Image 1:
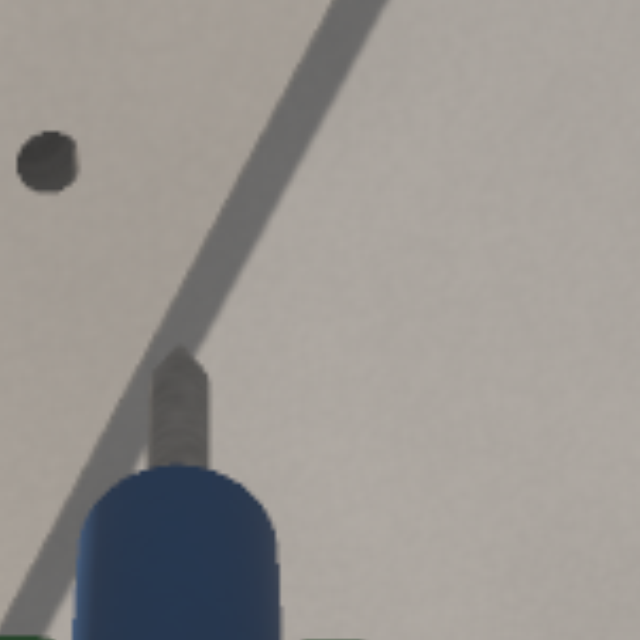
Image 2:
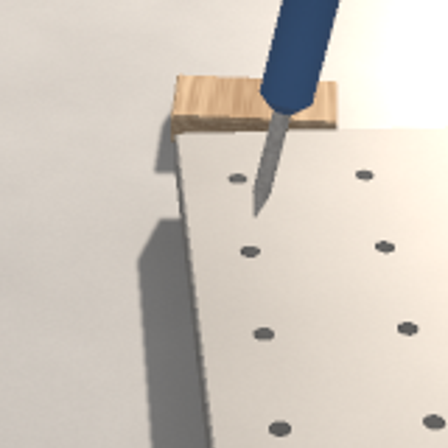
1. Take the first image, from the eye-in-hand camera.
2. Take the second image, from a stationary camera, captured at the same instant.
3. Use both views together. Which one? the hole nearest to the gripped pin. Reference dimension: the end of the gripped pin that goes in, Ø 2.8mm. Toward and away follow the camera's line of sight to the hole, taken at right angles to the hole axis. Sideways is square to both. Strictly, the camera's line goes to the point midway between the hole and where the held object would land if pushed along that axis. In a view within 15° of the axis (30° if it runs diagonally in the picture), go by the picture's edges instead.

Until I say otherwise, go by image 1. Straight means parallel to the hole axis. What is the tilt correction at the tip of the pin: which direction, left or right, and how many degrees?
Left, 11°
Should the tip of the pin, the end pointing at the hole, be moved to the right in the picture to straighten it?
No
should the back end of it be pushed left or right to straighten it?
right
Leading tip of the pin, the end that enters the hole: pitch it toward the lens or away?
Toward the lens
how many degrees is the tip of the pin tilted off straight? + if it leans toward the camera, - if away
-7°
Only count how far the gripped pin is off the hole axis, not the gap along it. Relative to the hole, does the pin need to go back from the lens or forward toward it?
Forward toward the lens, 1.3 mm.
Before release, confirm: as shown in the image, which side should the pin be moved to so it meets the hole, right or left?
Left
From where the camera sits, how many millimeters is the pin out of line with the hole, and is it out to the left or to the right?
1.7 mm, to the right
